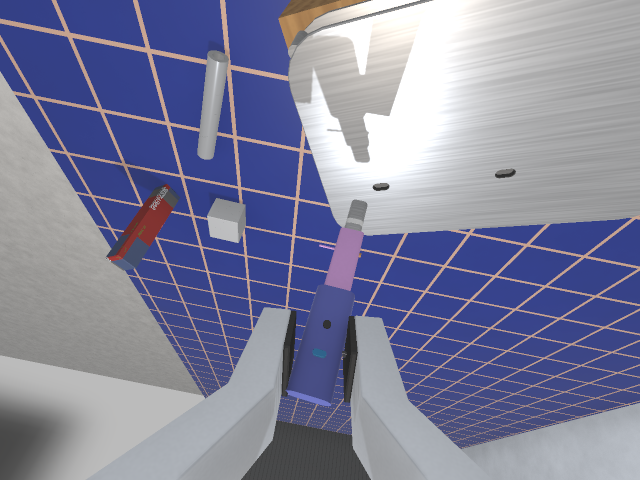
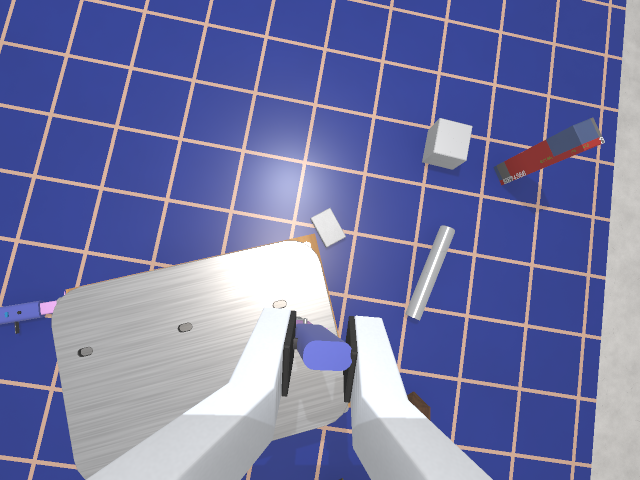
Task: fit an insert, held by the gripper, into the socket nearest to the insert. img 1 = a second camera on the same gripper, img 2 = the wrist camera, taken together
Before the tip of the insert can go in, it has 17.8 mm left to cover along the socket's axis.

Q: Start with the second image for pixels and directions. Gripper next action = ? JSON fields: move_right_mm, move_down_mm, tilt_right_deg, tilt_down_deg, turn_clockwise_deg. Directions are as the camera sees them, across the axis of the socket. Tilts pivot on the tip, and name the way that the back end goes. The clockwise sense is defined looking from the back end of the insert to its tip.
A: {"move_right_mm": -8.7, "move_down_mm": -5.7, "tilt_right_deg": -6, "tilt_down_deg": 2, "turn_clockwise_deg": -18}
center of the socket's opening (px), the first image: [381, 186]
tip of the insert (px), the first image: [359, 203]
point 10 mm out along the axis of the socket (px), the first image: [380, 201]
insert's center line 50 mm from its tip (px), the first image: [331, 311]
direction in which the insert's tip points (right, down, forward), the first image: [0.26, -0.77, 0.59]
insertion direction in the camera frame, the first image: [0.15, -0.76, 0.63]
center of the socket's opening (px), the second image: [279, 304]
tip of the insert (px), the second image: [295, 320]
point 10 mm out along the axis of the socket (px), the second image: [278, 306]
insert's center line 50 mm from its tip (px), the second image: [311, 337]
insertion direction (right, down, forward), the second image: [-0.07, 0.09, 0.99]
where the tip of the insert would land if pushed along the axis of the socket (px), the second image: [295, 315]
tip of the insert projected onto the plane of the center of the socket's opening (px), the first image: [362, 175]
